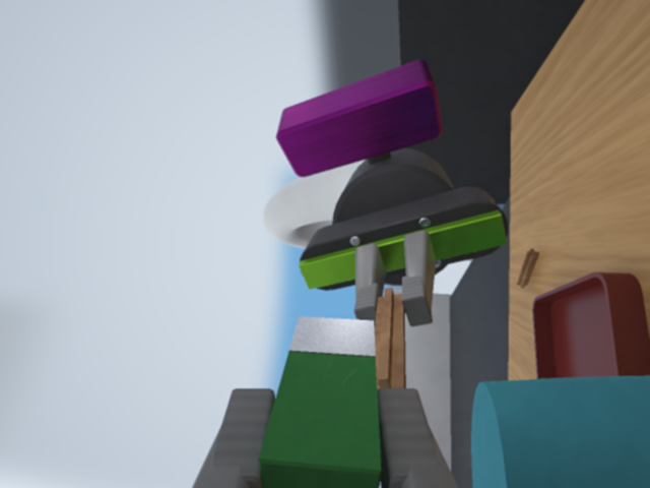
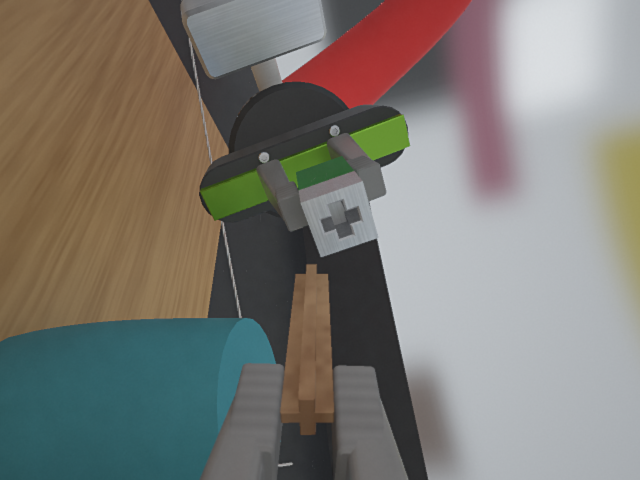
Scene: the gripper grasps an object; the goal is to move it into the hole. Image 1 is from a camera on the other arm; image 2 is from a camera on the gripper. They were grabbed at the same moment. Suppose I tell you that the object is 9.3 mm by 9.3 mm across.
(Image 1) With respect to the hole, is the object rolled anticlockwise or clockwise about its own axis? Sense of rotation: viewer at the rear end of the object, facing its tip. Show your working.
Across its tip, its midline runs from (368, 395) to (405, 392)
Matched to the hole, that would run from (368, 391) to (405, 396)
So it's rolled about 18° clockwise
So: Clockwise
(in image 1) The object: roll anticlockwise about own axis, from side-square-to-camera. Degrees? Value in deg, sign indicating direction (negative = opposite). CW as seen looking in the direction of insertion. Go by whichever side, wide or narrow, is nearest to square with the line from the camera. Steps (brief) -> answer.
Across its tip, its midline runs from (368, 395) to (405, 392)
Square to the camera, that would run from (368, 391) to (405, 396)
So it's rolled about 16° clockwise
So: -16
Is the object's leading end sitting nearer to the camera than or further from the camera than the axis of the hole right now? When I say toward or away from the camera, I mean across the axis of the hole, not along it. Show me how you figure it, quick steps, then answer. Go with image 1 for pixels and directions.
Image 1: tip at (386, 393), hole at (335, 348)
Image 2: tip at (311, 277), hole at (340, 220)
Let g be the gap along the axis, d the offset away from image 1's camera, and s the offset to the right in image 1
s ≈ 12.6 mm
In image 1 it looks -9.4 mm out along the axis: 0.64 g - 0.76 d + 0.09 s = -9.4
In image 2 it looks 11.9 mm out along the axis: 0.39 g + 0.91 d - 0.11 s = 11.9
Solving: g = 0.6 mm, d = 14.4 mm
So: Further
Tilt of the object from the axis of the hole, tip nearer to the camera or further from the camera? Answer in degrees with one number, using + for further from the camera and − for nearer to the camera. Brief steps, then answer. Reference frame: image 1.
Tip at (386, 393)
30 mm back along its center line: (390, 323)
If it were straight, that would be at (381, 322)
The difference has a component of 0.2 px nearer to the camera
At about 2.52 px/mm, that's 0.2 / 2.52 = 0.1 mm
Its rear end leans asin(0.1 / 30) = 0° that way
So: 0
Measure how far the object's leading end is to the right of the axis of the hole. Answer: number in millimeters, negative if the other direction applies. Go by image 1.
12.6
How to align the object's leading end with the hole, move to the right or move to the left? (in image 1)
Left
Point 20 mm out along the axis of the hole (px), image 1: (340, 303)
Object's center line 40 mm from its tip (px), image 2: (308, 392)
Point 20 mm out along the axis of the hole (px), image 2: (354, 253)
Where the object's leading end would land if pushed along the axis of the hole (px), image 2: (311, 276)
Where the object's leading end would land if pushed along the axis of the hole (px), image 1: (386, 395)
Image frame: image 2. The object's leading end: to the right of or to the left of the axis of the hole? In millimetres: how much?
Left, 12.0 mm
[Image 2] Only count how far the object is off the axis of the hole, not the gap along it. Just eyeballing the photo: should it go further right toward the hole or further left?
It should go further right.
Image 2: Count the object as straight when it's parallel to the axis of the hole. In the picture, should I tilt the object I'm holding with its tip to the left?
Yes
